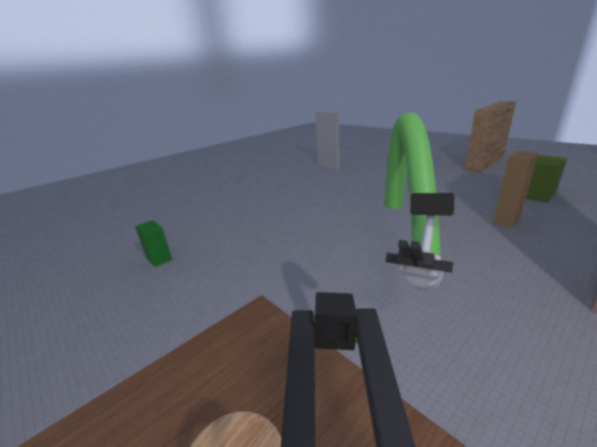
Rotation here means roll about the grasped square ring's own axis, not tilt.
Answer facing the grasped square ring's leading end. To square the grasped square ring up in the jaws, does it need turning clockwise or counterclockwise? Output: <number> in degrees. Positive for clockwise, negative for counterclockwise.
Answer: 5

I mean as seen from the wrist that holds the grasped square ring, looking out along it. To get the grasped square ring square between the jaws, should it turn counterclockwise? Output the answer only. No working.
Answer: yes

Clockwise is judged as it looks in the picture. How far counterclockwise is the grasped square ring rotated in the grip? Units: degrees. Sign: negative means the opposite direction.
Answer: -5
